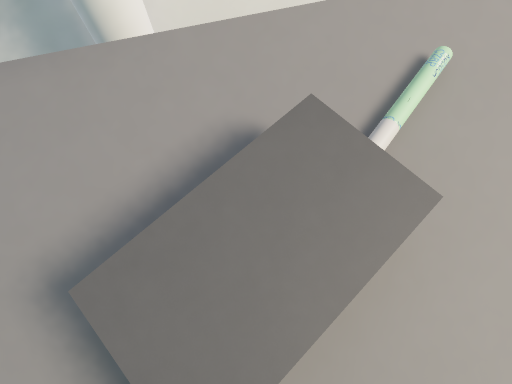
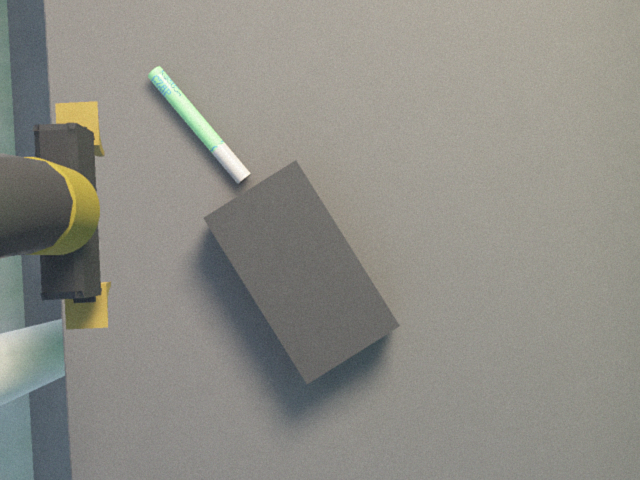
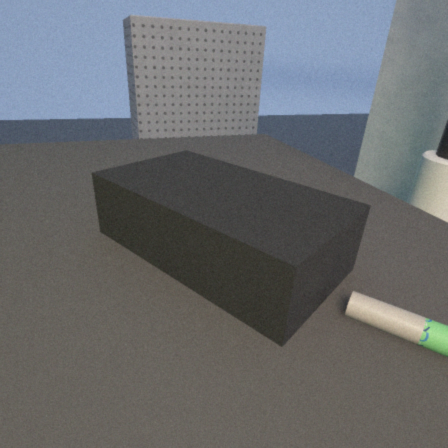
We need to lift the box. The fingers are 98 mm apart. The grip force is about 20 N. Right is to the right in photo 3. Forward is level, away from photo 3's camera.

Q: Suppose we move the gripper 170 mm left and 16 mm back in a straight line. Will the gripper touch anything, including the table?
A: No
